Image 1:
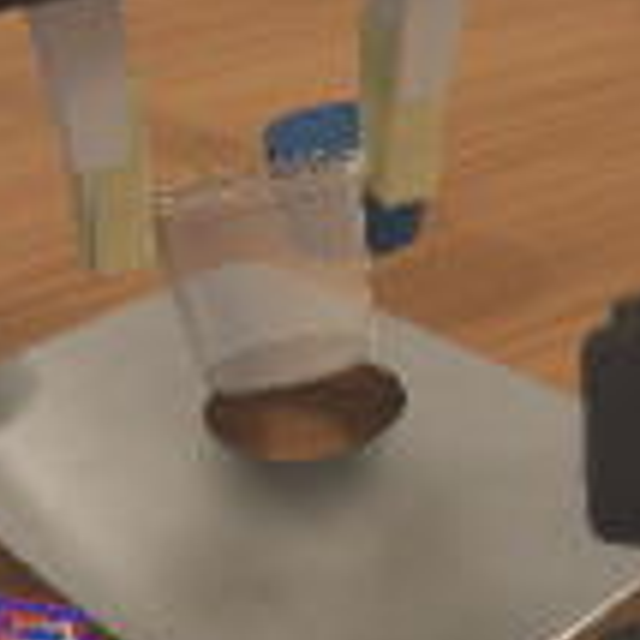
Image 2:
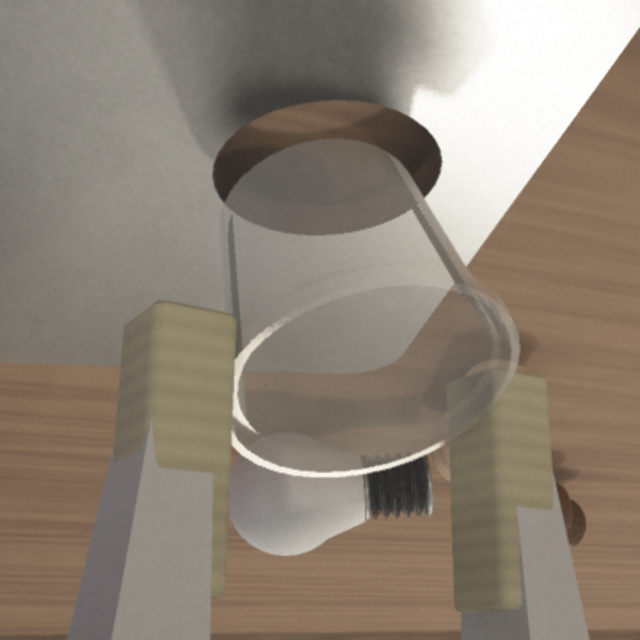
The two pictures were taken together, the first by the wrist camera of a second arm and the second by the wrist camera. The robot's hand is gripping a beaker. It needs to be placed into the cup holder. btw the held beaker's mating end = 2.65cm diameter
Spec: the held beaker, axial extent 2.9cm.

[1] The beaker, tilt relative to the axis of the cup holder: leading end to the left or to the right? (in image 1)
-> Right
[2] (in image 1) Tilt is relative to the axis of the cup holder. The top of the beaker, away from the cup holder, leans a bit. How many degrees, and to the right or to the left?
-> 6° to the left
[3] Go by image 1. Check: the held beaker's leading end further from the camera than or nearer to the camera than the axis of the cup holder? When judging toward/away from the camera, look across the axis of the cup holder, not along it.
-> Nearer
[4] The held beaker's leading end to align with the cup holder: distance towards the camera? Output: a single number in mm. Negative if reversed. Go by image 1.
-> -0.7
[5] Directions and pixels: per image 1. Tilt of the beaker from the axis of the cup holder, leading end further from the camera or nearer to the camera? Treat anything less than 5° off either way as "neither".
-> Nearer
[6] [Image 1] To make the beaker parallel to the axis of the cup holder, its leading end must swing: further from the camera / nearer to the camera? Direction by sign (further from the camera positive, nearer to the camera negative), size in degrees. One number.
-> 16
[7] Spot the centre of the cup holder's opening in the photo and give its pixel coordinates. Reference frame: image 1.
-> (304, 404)
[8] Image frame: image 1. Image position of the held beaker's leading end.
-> (287, 362)
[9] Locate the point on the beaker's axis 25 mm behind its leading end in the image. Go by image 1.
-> (254, 199)
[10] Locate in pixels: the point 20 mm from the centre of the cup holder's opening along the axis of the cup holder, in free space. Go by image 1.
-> (292, 286)
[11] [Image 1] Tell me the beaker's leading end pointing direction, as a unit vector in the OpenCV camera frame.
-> [0.16, 0.94, 0.30]
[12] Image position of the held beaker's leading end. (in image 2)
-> (319, 219)
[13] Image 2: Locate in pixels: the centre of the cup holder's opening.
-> (328, 174)
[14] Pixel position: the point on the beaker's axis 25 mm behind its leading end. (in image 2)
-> (364, 364)
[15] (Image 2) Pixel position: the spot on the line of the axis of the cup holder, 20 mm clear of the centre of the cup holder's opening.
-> (339, 304)
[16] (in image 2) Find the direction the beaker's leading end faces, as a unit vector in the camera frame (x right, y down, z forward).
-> [-0.23, -0.72, 0.65]
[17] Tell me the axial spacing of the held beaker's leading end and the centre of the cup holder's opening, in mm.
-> 7.8 mm
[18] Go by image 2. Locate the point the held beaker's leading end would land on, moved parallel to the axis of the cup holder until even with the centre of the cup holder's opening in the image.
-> (315, 171)
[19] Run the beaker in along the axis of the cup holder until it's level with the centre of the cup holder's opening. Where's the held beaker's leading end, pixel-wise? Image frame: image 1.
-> (291, 407)
